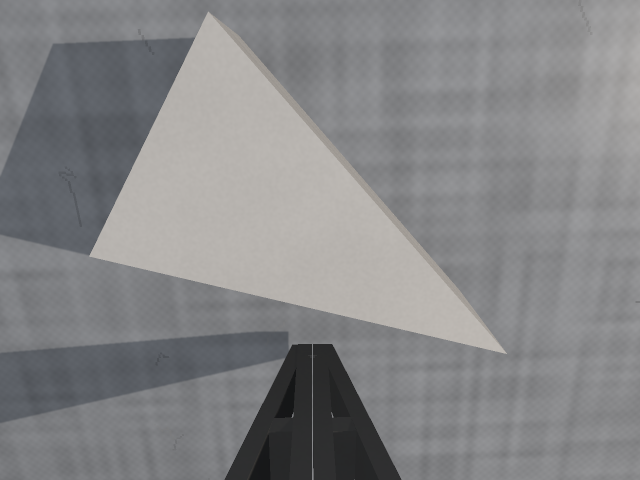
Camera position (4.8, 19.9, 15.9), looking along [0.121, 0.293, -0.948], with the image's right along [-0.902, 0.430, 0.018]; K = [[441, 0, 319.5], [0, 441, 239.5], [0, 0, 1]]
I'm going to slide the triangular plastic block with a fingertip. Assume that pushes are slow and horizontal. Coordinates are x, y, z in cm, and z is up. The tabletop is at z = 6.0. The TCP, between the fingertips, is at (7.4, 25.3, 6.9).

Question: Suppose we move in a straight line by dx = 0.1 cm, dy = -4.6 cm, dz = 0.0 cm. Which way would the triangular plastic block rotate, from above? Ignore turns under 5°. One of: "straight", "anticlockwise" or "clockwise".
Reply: clockwise

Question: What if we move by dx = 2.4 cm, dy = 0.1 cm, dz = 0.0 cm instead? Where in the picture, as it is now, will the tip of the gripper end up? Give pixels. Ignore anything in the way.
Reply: (227, 398)
